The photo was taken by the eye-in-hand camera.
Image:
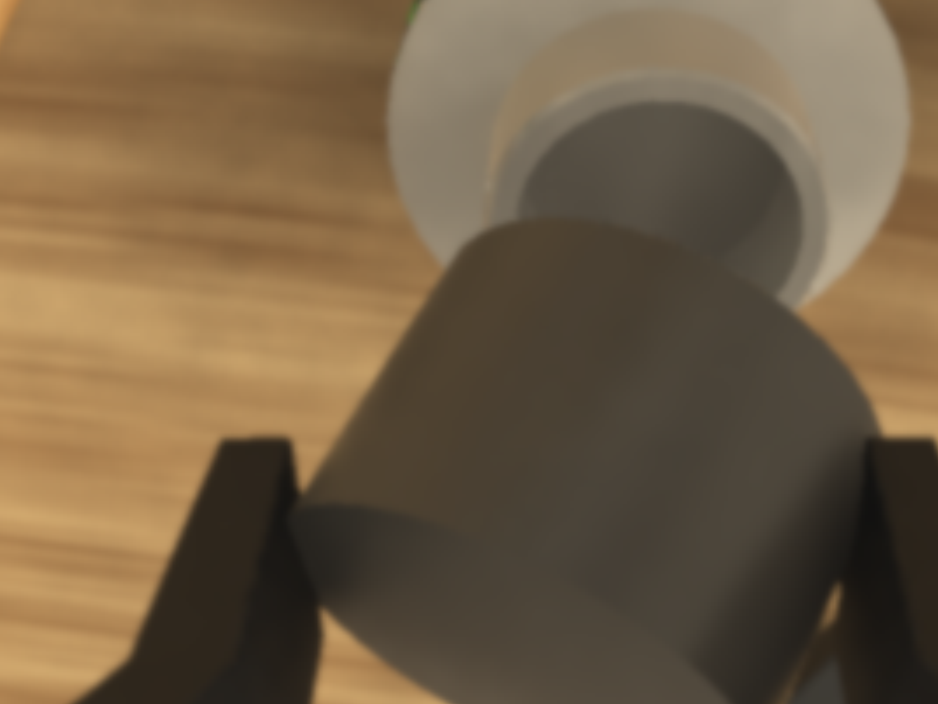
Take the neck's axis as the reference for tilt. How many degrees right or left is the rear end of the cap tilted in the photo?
27.9° left.

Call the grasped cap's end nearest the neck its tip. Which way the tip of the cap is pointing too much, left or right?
It points too much to the right.

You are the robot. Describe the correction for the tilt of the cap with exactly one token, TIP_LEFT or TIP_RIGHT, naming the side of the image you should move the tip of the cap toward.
TIP_LEFT

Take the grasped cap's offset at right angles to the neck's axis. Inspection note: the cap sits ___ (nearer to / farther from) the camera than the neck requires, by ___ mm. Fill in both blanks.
Farther from, 2.4 mm

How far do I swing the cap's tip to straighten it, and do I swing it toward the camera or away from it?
19.7°, away from the camera

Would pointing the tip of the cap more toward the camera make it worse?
Yes

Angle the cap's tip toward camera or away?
away

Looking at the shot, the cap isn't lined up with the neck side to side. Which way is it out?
Left

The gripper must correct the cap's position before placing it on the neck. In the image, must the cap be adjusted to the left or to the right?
To the right
